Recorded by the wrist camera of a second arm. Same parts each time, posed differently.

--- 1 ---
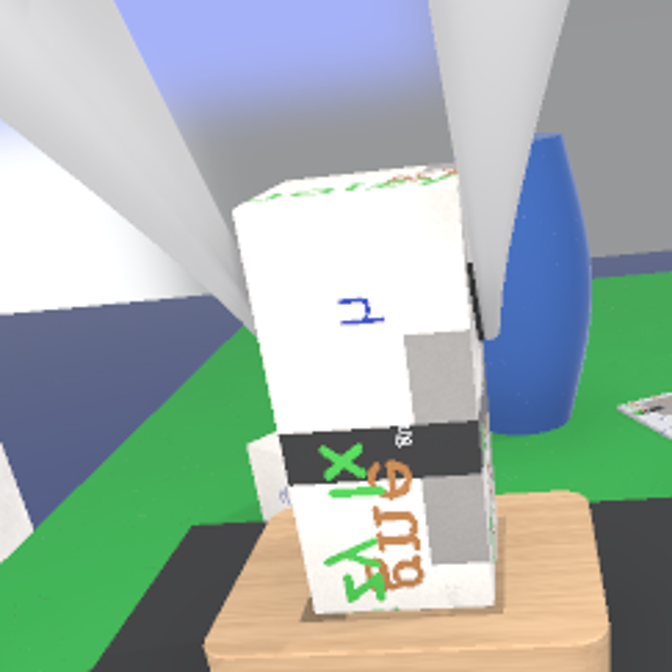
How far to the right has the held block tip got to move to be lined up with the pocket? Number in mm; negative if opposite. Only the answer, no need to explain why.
-0.5
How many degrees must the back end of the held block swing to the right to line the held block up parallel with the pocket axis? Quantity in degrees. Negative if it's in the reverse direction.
0
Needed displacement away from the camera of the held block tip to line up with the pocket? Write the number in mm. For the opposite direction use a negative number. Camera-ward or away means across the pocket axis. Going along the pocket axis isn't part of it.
0.5
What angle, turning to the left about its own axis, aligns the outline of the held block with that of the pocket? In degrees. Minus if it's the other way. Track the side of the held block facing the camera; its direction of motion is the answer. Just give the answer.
0
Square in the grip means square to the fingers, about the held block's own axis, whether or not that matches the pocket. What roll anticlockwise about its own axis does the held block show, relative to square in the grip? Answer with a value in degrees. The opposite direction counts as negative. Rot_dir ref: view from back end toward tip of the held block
0
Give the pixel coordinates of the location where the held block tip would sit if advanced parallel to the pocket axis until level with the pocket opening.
(413, 566)
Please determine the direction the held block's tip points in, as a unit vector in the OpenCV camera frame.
[0.11, 0.87, 0.47]

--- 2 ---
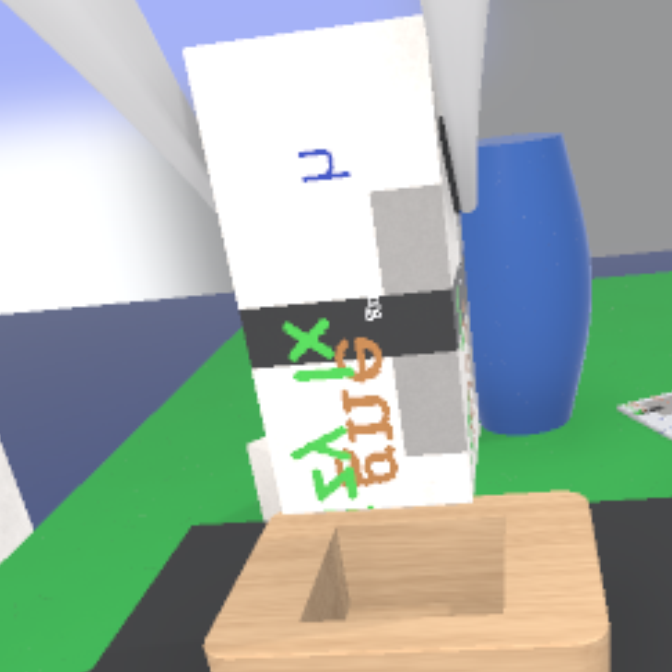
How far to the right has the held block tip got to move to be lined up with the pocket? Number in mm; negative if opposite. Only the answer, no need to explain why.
1.9
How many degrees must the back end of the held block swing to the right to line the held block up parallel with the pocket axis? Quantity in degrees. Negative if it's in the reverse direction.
0
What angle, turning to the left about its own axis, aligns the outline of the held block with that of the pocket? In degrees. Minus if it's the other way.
0
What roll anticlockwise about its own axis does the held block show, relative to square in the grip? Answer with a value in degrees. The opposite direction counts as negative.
0
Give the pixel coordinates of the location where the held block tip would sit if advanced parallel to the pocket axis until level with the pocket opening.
(402, 565)
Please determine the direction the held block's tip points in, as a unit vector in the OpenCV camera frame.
[0.11, 0.88, 0.47]

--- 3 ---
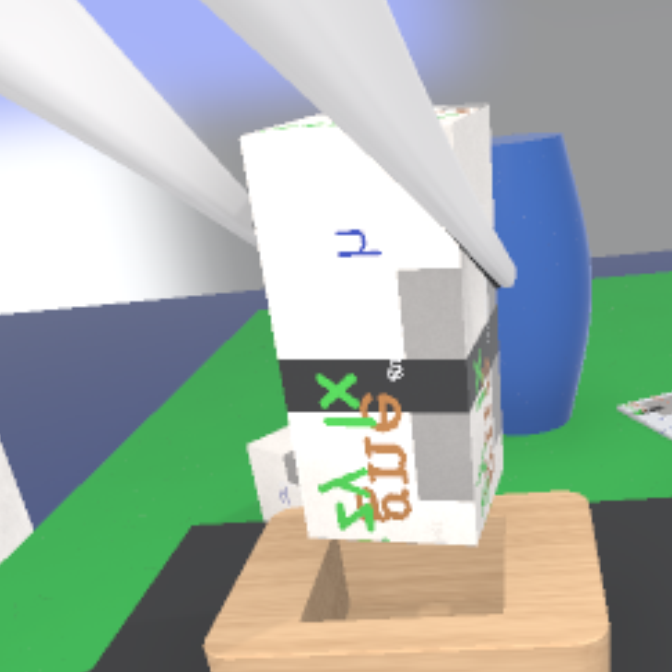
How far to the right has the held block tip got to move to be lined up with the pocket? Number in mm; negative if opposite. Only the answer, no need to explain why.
-2.3
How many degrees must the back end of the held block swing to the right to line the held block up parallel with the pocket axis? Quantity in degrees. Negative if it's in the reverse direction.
-2
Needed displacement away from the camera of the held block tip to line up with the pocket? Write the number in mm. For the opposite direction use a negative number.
-12.1
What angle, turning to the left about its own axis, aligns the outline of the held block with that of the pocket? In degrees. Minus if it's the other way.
-8
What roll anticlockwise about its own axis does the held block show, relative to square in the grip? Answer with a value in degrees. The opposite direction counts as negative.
27
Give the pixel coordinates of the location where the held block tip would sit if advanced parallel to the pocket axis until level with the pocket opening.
(416, 540)
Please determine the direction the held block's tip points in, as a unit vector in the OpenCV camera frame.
[0.08, 0.86, 0.50]

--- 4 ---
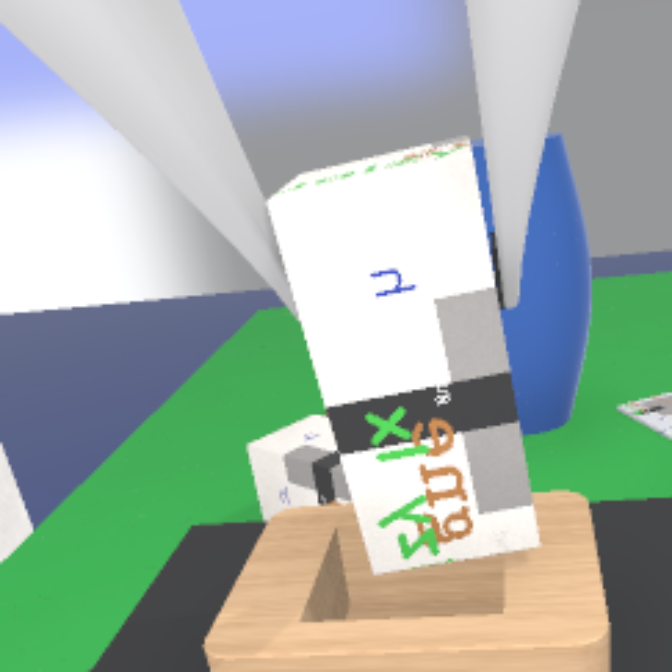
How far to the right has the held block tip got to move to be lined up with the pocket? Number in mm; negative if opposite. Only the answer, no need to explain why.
-12.4
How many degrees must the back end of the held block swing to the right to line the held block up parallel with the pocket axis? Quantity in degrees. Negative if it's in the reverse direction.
6
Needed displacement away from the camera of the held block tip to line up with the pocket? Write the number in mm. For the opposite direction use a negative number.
-15.0
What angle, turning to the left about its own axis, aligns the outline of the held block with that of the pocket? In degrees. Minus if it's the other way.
3
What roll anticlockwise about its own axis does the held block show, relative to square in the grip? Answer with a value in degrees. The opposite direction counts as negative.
3
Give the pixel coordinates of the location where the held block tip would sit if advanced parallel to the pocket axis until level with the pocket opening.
(457, 529)
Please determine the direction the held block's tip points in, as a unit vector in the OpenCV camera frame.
[0.21, 0.85, 0.48]

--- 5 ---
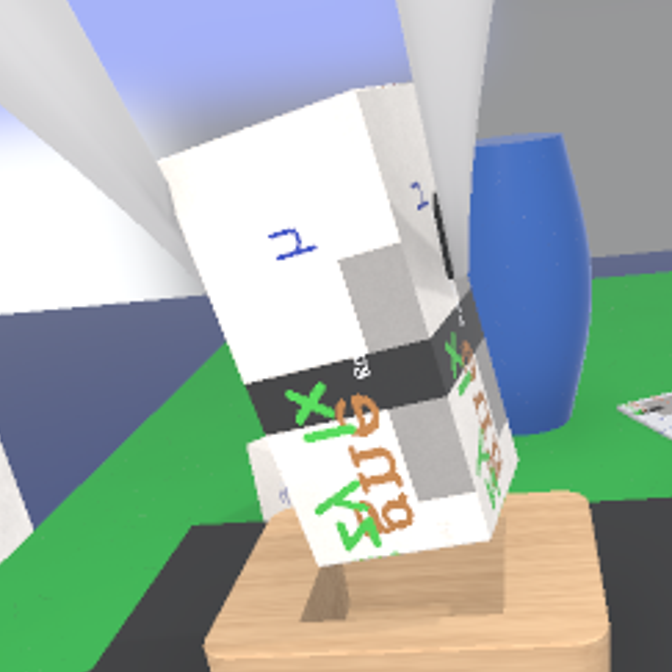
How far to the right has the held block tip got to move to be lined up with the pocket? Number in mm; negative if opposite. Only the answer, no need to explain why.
-4.7
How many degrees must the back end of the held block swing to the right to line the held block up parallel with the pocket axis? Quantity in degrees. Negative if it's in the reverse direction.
10
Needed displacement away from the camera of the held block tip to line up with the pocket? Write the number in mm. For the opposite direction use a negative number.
0.9
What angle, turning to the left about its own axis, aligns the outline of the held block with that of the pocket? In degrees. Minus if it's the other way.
-8
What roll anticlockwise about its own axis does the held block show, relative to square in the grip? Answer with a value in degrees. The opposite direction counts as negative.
-9
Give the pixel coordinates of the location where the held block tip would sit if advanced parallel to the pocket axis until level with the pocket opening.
(430, 564)
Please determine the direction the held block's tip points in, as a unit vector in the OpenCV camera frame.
[0.29, 0.86, 0.41]

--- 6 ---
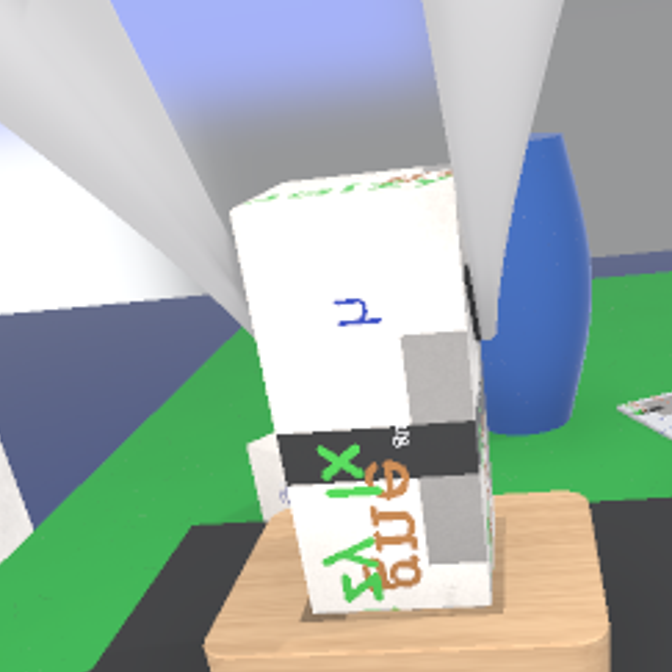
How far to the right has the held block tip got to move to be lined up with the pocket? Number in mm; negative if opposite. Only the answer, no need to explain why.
0.0
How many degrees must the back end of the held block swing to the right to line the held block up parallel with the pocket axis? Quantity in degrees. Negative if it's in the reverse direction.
0
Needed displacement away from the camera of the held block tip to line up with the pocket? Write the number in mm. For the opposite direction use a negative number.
0.0
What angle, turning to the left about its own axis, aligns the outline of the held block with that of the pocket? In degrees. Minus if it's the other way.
0
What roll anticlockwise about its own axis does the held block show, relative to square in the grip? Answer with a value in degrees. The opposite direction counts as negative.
0
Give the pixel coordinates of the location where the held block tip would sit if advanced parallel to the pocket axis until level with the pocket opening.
(410, 565)
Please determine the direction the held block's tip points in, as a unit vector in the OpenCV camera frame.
[0.11, 0.87, 0.47]

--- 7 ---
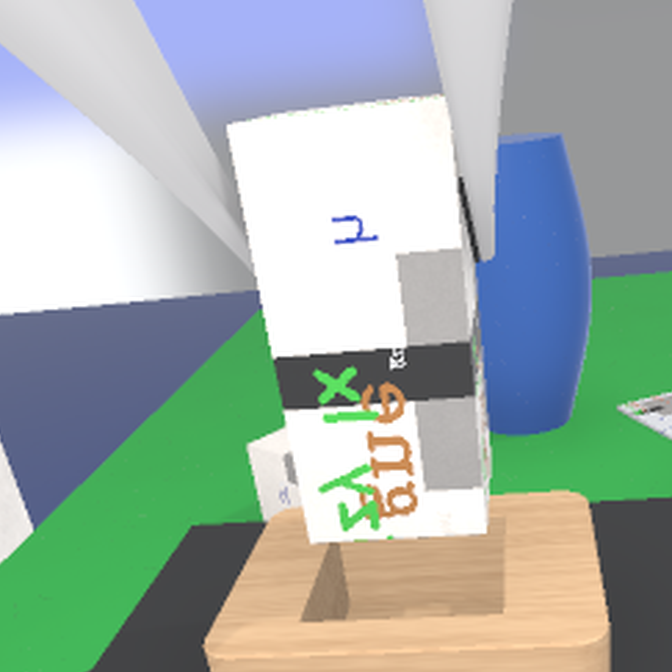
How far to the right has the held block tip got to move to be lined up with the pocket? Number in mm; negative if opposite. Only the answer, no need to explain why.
-1.3
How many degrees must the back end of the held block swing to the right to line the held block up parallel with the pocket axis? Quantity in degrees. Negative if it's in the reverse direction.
0
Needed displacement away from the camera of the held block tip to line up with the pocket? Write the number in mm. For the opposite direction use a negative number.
-8.6
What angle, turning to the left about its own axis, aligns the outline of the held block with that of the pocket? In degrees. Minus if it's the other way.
0
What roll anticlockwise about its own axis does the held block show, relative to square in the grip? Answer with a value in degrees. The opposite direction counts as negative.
0
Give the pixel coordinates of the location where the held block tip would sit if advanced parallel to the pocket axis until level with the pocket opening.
(413, 547)
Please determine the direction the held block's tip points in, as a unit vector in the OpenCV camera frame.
[0.11, 0.87, 0.47]

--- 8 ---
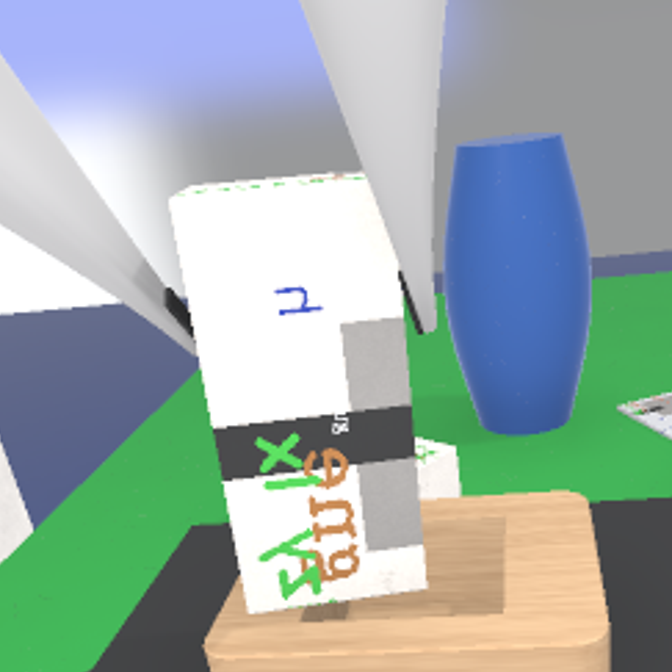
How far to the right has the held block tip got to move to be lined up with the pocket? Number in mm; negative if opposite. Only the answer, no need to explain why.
18.1
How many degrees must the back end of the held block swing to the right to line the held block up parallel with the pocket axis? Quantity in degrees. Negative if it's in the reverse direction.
-2
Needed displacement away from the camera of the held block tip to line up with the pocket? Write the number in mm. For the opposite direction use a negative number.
-4.5
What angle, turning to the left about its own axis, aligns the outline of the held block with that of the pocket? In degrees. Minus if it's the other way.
14
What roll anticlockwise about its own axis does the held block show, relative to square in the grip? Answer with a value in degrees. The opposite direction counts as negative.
14
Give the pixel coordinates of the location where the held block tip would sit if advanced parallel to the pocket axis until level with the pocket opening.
(335, 568)
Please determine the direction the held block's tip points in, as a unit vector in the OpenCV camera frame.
[0.07, 0.90, 0.44]
